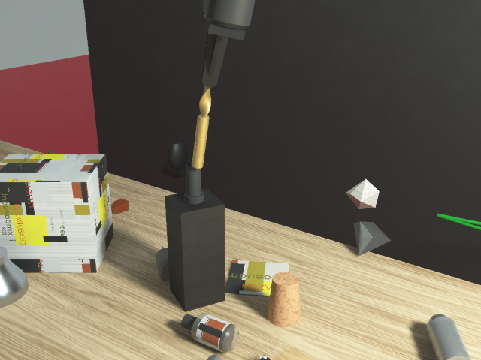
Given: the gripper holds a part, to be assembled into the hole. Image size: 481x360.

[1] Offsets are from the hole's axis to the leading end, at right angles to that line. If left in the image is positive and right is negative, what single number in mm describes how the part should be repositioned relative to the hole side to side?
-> +3 mm
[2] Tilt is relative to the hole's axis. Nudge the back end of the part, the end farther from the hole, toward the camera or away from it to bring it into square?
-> Away from it
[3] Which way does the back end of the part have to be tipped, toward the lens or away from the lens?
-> Away from the lens
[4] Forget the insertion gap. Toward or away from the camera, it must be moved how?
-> Away from the camera
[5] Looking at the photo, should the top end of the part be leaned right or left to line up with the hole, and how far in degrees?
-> Left, 8°
